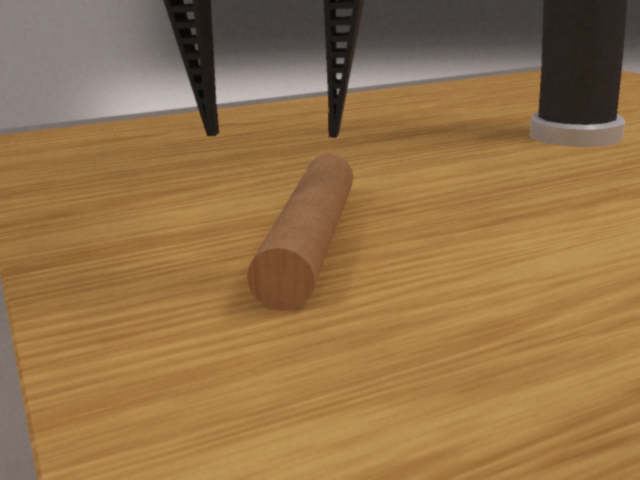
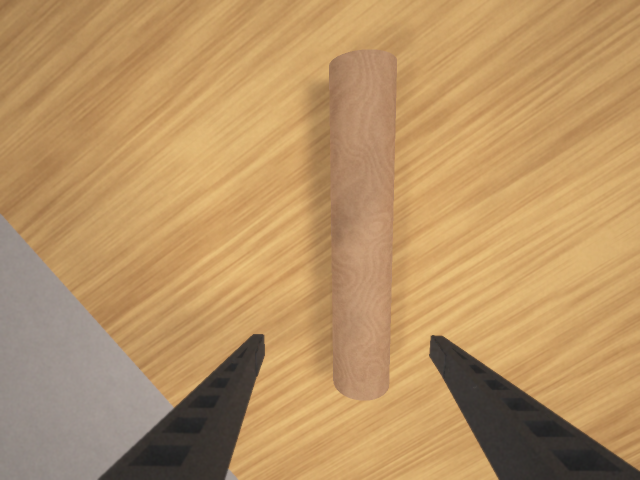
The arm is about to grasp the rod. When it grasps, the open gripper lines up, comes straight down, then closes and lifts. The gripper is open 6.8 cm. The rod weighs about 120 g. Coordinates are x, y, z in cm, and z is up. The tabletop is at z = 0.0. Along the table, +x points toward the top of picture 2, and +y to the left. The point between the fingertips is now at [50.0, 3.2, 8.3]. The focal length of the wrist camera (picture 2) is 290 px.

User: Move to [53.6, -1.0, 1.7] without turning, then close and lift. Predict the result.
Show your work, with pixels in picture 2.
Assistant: Open fingertips: [352, 233] and [463, 234]
Their height above the table: 1.7 cm
Way in: a finger hits the rod at [355, 231].
Answer: A finger hits the rod on the way in.

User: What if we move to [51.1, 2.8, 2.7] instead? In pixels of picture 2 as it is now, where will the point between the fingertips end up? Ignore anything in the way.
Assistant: [346, 278]

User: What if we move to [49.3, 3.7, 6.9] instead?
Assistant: [333, 344]
